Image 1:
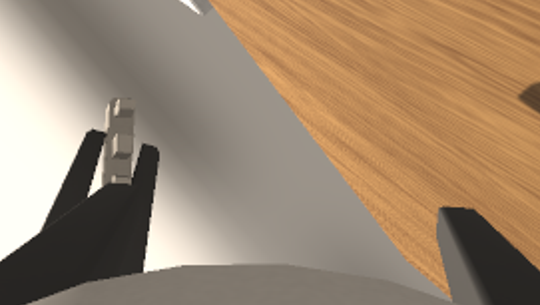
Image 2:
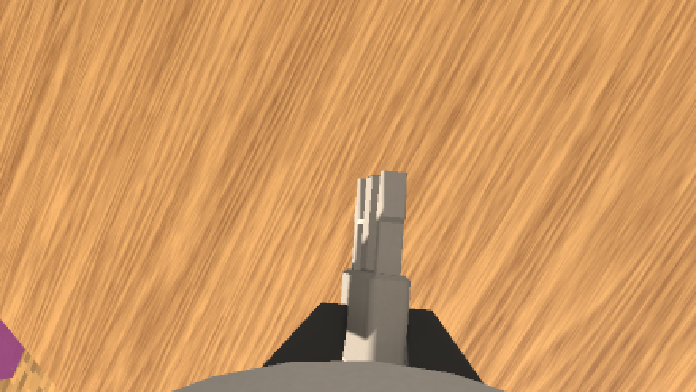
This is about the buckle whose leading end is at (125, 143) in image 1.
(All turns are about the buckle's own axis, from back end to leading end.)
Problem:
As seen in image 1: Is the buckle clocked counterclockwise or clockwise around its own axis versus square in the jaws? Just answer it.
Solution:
Counterclockwise

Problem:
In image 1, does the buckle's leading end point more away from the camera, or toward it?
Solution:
Toward

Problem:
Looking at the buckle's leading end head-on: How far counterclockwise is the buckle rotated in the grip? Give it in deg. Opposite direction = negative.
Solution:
13
